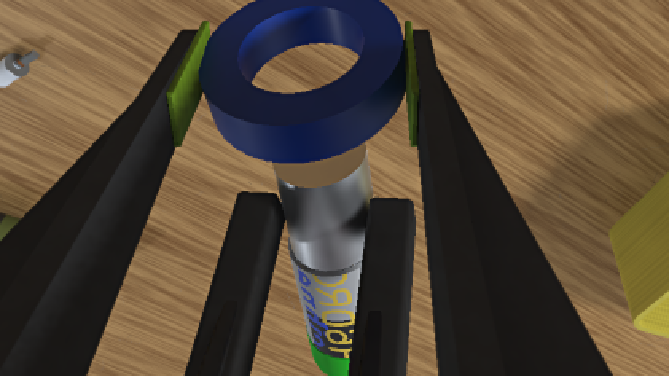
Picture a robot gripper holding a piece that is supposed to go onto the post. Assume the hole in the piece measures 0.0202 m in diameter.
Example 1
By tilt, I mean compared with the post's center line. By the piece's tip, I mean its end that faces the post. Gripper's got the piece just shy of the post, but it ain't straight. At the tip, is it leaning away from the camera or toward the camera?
Away
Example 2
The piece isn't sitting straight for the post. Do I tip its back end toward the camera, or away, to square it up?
Away
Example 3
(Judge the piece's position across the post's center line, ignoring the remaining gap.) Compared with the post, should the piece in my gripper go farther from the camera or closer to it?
It should go farther from the camera.
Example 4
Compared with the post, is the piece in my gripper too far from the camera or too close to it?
It's too close to the camera.
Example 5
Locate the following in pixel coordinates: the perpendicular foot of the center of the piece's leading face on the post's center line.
(297, 40)
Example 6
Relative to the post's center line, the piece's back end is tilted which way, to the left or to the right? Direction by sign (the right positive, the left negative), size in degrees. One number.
-2
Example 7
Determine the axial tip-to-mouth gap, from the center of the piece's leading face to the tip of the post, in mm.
26.8
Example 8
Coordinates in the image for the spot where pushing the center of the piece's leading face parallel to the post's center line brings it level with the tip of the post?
(332, 204)
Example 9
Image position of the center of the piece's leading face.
(309, 84)
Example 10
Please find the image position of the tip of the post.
(319, 152)
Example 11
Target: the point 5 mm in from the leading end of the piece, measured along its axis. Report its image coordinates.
(304, 62)
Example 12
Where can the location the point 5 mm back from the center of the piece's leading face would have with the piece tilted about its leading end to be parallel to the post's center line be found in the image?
(304, 58)
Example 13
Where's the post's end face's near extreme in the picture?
(325, 186)
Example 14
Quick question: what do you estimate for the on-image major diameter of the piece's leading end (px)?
199
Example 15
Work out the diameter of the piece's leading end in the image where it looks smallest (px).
138
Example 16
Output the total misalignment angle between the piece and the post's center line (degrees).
10
